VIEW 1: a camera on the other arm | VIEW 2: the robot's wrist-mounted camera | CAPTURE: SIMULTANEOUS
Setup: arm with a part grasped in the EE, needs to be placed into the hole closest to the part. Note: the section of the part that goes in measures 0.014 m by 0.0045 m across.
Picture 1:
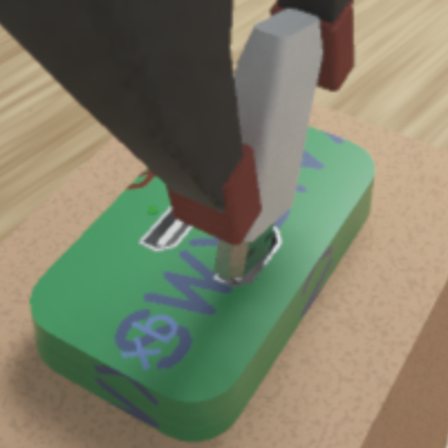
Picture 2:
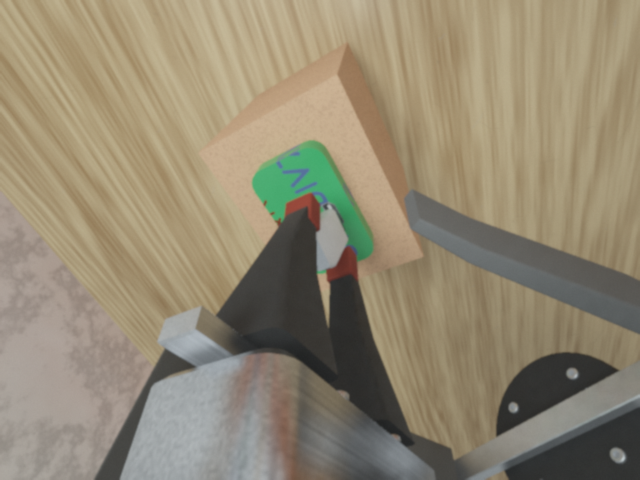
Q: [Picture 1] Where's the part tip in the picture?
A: [244, 260]
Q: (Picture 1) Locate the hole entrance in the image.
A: [252, 255]
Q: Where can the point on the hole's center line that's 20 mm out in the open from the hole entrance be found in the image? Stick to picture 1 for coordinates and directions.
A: [252, 171]
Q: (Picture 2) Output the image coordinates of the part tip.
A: [337, 222]
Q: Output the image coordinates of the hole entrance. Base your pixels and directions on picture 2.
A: [333, 215]
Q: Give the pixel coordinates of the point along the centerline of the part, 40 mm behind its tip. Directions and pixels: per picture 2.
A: [318, 250]
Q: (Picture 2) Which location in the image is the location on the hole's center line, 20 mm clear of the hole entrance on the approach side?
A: [330, 237]
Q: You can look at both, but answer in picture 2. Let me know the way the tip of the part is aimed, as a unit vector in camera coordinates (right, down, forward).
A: [0.23, -0.32, 0.92]
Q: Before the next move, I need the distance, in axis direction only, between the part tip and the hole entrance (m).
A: 0.0021 m
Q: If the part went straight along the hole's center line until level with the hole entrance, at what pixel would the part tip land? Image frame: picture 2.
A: [337, 220]
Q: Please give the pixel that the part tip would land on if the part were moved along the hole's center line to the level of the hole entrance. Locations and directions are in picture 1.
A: [244, 268]
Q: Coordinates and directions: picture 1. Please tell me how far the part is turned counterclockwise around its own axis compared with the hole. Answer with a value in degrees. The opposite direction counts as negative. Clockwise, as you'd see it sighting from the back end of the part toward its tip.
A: 0
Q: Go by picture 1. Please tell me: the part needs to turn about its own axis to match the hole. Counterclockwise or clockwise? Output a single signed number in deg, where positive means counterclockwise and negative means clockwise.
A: 0
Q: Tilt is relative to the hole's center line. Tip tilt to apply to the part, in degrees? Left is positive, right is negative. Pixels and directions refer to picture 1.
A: -8°
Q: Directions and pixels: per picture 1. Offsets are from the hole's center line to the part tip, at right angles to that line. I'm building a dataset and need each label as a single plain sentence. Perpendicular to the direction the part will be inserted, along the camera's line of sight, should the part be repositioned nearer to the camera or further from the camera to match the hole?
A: It should be repositioned further from the camera.
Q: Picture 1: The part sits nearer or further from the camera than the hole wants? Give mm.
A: Nearer, 3.0 mm.
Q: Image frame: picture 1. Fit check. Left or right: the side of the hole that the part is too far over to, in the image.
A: Left
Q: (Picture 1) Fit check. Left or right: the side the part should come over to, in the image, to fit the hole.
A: Right
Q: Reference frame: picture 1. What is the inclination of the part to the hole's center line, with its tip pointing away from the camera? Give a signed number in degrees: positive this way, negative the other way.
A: -14
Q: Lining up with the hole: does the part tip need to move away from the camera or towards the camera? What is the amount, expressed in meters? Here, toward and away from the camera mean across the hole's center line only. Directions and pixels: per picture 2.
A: towards, 0.0026 m
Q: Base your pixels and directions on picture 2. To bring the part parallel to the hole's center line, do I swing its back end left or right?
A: right
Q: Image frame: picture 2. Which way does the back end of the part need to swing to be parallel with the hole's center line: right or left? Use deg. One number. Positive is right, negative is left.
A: 9
